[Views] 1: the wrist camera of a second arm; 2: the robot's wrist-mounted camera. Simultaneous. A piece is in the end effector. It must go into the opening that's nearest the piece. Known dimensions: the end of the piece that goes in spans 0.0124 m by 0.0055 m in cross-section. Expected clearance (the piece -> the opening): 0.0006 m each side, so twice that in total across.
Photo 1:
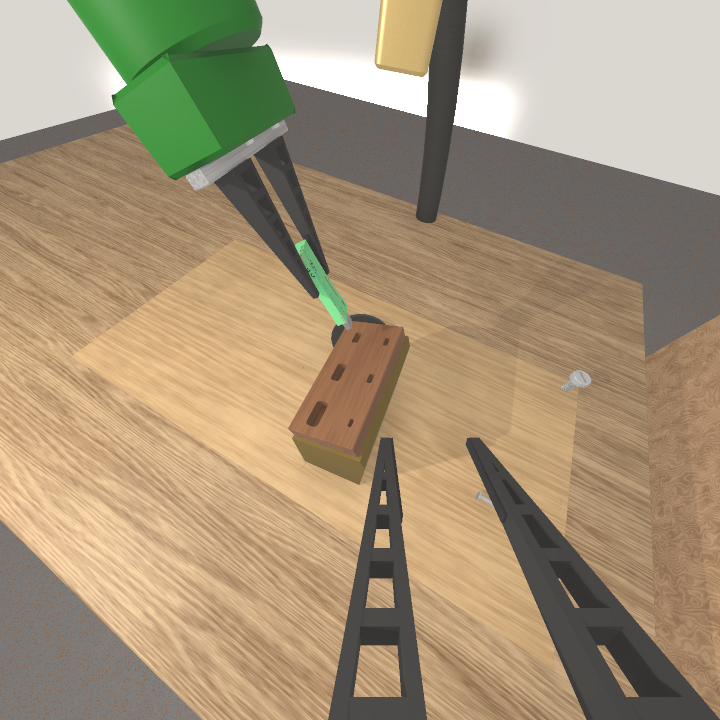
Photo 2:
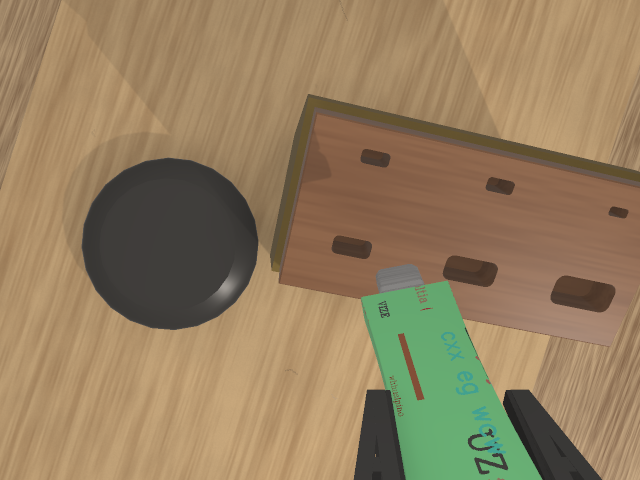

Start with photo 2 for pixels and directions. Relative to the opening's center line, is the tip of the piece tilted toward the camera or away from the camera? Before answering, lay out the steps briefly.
If it were straight, the piece would be seen about 26° from end-on
It's seen about 37° from end-on
Its back end leans 37 - 26 = 11° away from the camera, so its tip points toward the camera
=> toward
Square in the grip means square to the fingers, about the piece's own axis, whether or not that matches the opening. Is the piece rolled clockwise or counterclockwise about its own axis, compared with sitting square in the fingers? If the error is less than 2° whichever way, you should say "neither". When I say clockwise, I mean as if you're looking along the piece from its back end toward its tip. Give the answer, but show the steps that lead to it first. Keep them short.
Across its tip, its midline runs from (378, 276) to (413, 269)
Square in the fingers, that would run from (378, 273) to (413, 272)
So it's rolled about 10° counterclockwise
=> counterclockwise
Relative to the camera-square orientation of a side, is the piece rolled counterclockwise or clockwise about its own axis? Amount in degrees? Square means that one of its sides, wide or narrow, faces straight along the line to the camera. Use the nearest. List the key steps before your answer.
Across its tip, its midline runs from (378, 276) to (413, 269)
Square to the camera, that would run from (378, 278) to (413, 267)
So it's rolled about 9° clockwise
=> clockwise, 9°
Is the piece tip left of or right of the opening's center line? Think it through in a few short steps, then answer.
Tip at (396, 273), opening at (351, 247)
Gap along the axis ≈ 27.3 mm
Pushed straight in, it lands at (382, 241)
Its miss has a component of 30.7 px right
Scale that way ≈ 2.92 px/mm
Offset = 30.7 / 2.92 = 10.5 mm
=> right
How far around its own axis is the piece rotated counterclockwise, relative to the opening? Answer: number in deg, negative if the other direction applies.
24
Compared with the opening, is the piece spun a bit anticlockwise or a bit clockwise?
anticlockwise
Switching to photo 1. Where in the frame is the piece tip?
(349, 325)
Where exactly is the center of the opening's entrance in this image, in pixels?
(356, 337)
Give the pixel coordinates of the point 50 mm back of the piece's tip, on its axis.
(319, 281)
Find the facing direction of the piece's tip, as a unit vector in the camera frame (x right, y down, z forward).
[0.41, 0.57, 0.71]
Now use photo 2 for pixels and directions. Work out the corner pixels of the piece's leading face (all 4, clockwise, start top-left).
(377, 270), (412, 263), (414, 276), (379, 282)
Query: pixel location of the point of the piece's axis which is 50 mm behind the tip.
(442, 406)
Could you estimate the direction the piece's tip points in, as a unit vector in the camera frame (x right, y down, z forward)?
[-0.07, -0.51, 0.86]
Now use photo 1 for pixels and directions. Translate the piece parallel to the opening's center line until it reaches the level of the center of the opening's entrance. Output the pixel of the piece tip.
(357, 345)
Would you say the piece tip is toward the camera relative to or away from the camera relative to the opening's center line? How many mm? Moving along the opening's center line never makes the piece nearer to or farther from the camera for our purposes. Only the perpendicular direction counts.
toward, 10.3 mm
